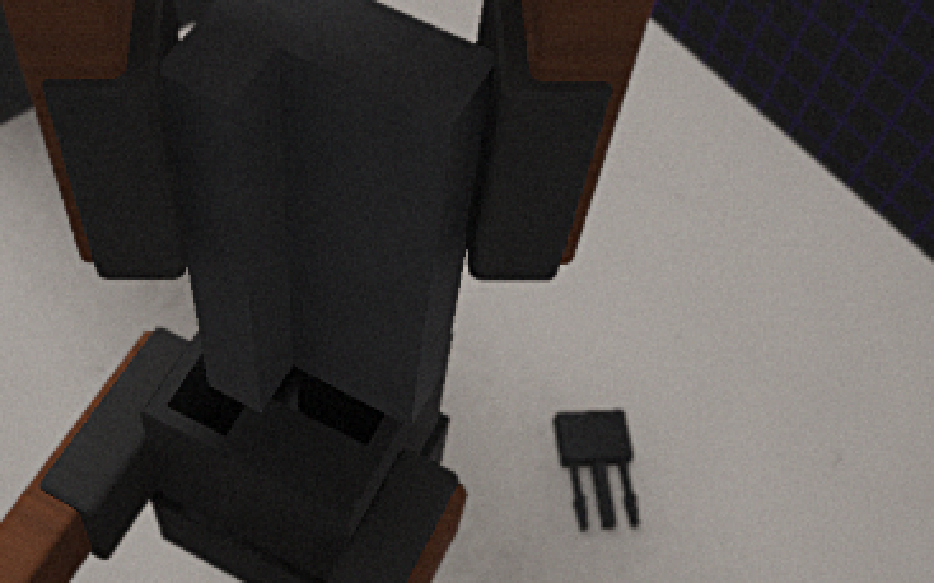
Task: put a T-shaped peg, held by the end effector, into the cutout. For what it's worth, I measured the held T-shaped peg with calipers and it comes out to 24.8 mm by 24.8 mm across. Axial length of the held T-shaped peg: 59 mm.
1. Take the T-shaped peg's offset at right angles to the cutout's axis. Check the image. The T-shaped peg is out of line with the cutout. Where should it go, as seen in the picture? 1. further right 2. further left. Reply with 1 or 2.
2
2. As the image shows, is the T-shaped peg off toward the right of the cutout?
Yes
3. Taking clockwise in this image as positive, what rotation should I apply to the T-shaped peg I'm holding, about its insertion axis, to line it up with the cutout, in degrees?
-2°
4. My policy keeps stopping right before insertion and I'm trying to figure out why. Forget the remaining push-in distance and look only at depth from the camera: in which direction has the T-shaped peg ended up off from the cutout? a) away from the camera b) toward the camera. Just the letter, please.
b
